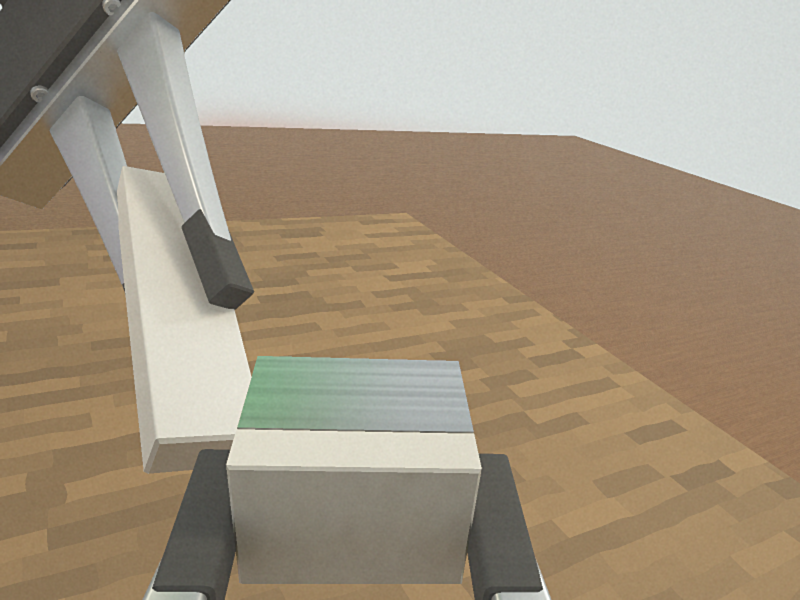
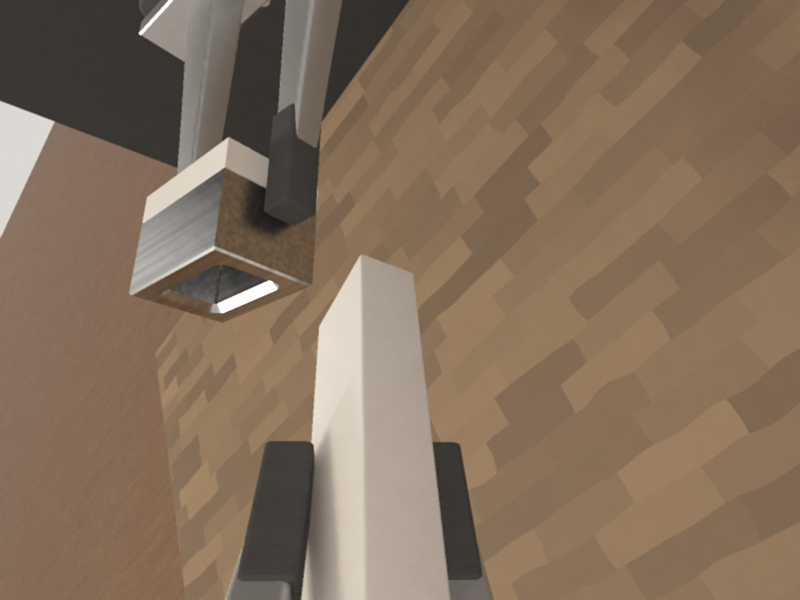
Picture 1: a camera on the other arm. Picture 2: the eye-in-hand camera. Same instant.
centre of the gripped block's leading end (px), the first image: [206, 455]
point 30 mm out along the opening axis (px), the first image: [360, 318]

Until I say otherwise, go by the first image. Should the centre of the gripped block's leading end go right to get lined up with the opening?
yes

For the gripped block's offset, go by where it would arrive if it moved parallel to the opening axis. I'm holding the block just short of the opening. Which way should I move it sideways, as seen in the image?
Right.
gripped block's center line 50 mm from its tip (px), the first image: [173, 269]
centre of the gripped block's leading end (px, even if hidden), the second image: [364, 299]
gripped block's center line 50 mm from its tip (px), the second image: [368, 557]
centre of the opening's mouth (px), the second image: [219, 291]

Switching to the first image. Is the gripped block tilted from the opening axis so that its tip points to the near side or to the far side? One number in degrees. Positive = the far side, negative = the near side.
14

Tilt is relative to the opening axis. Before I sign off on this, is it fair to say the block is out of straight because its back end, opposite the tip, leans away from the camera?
No

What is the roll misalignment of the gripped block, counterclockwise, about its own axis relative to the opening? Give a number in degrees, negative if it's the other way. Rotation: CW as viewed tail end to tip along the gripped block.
20

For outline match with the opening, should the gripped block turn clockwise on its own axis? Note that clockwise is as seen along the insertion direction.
yes
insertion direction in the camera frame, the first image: [0.04, 0.49, -0.87]
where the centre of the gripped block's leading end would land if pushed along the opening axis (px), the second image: [365, 276]

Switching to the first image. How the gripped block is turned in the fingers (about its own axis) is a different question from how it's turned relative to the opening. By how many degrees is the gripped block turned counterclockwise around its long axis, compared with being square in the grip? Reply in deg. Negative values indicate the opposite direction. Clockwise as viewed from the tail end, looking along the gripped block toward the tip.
-24

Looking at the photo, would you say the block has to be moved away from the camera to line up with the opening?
No
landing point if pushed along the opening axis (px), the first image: [200, 474]
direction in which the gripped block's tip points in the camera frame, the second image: [-0.05, -0.66, 0.75]
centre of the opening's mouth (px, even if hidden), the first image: [357, 412]

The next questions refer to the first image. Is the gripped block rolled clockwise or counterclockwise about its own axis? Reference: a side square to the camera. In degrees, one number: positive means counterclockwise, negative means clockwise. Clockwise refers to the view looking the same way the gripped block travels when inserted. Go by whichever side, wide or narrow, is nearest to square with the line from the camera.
19
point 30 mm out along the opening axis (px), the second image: [200, 440]

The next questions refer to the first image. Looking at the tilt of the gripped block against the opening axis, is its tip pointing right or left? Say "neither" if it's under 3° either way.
right

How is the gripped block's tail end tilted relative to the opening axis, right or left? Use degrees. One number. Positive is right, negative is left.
-22
